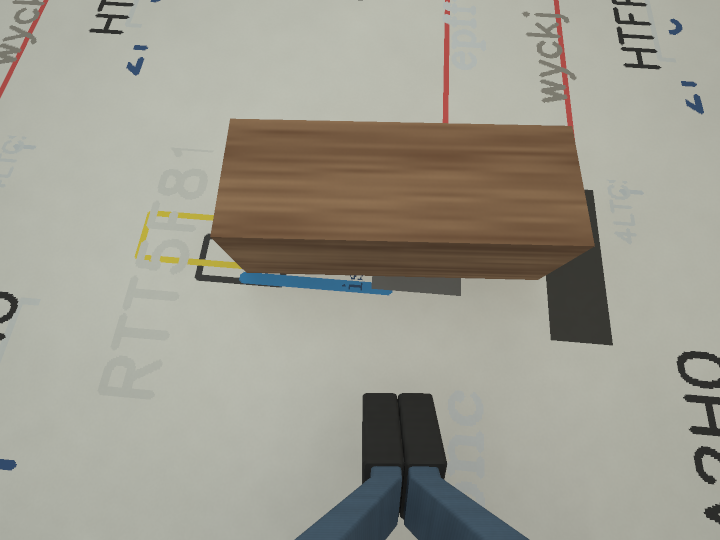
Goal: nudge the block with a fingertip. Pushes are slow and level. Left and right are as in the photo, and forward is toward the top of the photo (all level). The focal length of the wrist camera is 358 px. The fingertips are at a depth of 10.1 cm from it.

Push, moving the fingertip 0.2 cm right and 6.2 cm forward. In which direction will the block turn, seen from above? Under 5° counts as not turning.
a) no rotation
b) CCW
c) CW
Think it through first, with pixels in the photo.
The push goes from (395, 421) to (394, 220).
In the photo, it goes mostly up.
The center of mass is at (395, 205). Projected to the push's height, it's at (394, 210).
The push's line passes through the center of mass.
Pushing up, through the center of mass, slides it with almost no turn.
Answer: a

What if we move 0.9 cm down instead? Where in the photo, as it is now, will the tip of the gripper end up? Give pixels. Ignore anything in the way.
(392, 418)
